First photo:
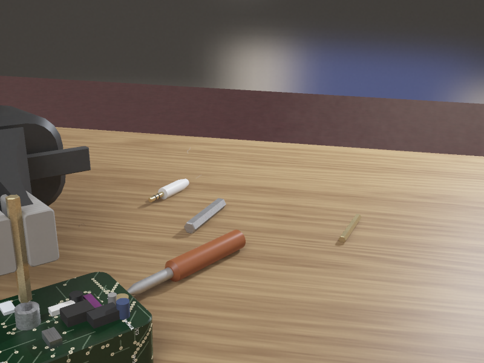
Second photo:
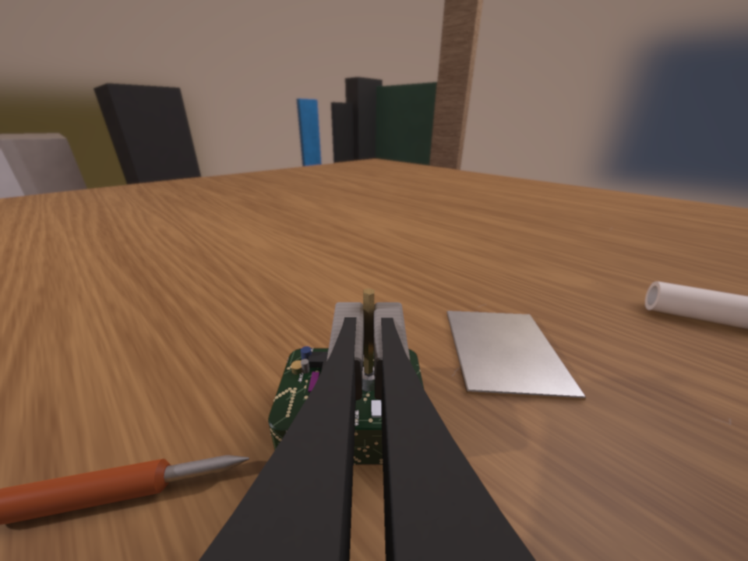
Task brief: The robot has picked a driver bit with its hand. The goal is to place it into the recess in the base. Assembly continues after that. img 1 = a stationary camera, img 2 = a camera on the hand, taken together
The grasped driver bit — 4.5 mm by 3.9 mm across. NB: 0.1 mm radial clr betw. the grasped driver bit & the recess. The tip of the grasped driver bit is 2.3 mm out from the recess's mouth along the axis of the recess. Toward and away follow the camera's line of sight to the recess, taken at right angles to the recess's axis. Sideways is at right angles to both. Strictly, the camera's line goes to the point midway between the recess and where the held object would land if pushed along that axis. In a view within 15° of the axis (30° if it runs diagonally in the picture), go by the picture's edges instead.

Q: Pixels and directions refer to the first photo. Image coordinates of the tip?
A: [25, 300]

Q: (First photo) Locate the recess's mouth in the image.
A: [26, 307]

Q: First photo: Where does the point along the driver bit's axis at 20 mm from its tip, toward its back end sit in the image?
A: [19, 248]

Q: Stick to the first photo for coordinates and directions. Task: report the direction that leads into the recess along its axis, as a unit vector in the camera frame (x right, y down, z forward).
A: [-0.03, 0.94, 0.34]

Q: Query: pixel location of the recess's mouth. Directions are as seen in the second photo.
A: [369, 372]

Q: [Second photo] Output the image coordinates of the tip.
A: [368, 370]

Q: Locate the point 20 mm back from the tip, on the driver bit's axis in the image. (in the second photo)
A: [368, 332]

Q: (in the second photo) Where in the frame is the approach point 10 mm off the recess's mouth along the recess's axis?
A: [369, 354]

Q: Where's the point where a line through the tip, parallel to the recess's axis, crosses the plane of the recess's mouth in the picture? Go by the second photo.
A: [368, 374]

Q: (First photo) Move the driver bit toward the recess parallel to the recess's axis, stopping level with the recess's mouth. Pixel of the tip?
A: [26, 306]

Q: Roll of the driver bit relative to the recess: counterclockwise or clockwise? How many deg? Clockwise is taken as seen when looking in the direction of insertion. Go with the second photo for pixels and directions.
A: Unclear from this view: somewhere between 21 deg clockwise and 9 deg counterclockwise. I'd look again from closer, or from another side.

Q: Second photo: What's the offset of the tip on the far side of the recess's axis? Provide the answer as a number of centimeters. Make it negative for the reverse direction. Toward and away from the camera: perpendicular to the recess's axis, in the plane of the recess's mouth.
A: -0.12

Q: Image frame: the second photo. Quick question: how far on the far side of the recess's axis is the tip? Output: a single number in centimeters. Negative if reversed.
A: -0.12

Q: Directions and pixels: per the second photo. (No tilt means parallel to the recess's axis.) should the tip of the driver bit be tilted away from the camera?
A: no

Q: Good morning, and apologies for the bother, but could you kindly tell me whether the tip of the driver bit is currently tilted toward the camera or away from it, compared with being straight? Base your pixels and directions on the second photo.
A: Away

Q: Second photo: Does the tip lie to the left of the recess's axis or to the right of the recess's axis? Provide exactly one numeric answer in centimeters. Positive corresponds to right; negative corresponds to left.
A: -0.02

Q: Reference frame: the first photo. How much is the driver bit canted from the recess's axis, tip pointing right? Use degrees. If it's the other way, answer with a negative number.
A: 0
